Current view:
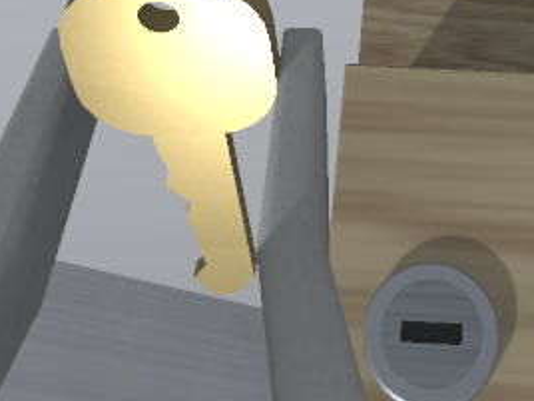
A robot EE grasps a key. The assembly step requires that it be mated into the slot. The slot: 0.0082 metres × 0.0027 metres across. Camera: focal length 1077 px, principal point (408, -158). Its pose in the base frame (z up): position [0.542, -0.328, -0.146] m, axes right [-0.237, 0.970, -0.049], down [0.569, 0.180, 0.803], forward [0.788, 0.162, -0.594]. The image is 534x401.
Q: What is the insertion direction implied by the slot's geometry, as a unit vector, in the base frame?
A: [0.97, 0.24, 0.00]
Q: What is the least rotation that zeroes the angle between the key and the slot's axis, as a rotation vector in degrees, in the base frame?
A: [-5, 19, -4]
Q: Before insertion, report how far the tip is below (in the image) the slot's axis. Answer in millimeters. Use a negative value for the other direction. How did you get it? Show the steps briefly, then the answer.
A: Tip at (226, 285), slot at (431, 332)
Gap along the axis ≈ 22.2 mm
Pushed straight in, it lands at (248, 328)
Its miss has a component of 4.0 px up in the image
Scale that way ≈ 7.97 px/mm
Offset = 4.0 / 7.97 = 0.5 mm
Answer: -0.5
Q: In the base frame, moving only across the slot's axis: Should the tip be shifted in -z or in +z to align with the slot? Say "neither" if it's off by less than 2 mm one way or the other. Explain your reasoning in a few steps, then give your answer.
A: Move right ≈ 24.7 mm, along [-0.24, 0.97, -0.05]
Move down in the image ≈ 0.5 mm, along [-0.01, 0.05, 1.00]
z: 24.7 × -0.05 + 0.5 × 1.0 = -0.7 mm
Answer: neither
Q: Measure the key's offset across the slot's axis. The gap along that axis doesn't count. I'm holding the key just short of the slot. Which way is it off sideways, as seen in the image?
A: Left.
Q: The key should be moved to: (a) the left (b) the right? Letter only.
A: b
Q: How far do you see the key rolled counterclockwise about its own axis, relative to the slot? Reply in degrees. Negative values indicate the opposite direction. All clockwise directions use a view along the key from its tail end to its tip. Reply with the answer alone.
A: 3
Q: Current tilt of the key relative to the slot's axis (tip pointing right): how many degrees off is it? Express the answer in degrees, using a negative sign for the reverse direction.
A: 3
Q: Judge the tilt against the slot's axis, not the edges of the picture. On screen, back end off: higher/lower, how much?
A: Higher, 20°
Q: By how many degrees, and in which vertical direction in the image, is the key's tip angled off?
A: 20° down
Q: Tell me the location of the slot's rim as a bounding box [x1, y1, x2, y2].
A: [400, 320, 462, 345]
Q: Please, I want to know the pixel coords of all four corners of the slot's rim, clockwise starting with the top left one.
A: (401, 320), (462, 323), (461, 345), (400, 342)
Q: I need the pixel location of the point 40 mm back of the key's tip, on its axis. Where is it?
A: (169, 36)
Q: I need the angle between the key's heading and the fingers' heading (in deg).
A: 93°
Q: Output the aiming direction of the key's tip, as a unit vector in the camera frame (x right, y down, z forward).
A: [0.05, 0.84, 0.55]
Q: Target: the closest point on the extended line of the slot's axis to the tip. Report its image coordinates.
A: (434, 289)
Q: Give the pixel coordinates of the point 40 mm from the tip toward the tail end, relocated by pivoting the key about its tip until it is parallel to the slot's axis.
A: (165, 165)
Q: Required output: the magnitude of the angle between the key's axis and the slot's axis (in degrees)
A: 20°
